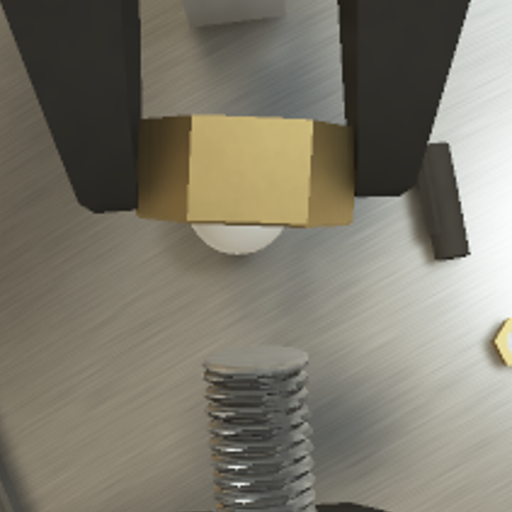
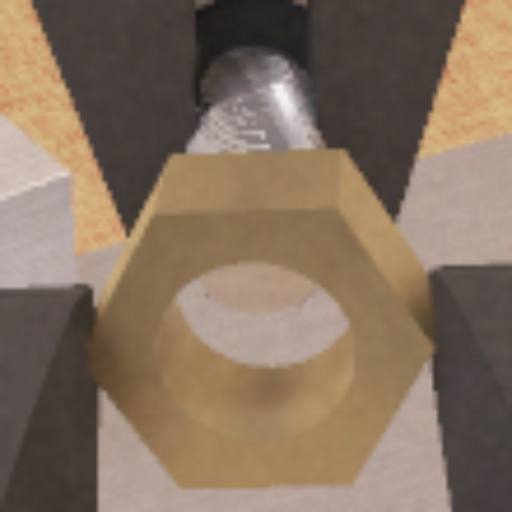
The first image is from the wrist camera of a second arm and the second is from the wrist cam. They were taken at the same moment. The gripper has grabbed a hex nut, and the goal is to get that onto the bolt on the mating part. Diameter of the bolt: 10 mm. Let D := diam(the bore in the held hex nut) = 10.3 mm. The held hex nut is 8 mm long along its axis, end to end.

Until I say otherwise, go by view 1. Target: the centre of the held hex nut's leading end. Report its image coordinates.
x=244, y=220

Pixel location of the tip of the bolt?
x=254, y=355

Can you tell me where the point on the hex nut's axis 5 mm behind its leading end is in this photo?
x=247, y=162

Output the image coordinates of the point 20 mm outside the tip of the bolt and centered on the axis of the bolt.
x=243, y=133

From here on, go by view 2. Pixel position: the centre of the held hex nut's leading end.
x=267, y=284

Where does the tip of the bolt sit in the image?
x=260, y=248

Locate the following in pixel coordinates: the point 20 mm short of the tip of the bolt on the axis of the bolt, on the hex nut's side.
x=268, y=398

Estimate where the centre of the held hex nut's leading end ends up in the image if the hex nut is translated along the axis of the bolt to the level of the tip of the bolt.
x=262, y=200

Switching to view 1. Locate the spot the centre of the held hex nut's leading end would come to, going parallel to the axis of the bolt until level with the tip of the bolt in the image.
x=252, y=362

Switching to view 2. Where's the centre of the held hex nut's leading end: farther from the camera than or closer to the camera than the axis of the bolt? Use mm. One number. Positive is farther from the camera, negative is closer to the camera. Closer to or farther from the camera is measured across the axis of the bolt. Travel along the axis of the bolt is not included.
-3.1

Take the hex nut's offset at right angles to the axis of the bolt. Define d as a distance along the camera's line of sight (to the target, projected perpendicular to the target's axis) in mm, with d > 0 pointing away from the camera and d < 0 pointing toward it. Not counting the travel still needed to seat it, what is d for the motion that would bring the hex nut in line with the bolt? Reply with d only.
3.1

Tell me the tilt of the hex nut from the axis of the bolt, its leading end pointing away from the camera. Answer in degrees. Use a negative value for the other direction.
-1

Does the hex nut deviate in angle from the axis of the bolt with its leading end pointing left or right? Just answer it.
Right

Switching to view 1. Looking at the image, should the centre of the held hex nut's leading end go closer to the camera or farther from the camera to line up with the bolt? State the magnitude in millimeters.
Farther, 3.1 mm

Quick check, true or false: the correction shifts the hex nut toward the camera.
False
